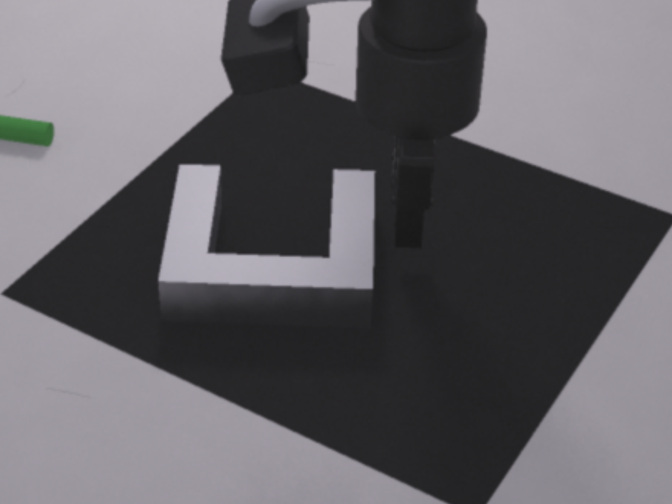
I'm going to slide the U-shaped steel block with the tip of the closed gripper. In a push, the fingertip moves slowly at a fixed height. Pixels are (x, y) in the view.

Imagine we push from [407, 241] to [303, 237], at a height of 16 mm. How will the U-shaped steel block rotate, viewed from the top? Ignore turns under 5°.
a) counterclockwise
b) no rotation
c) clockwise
a
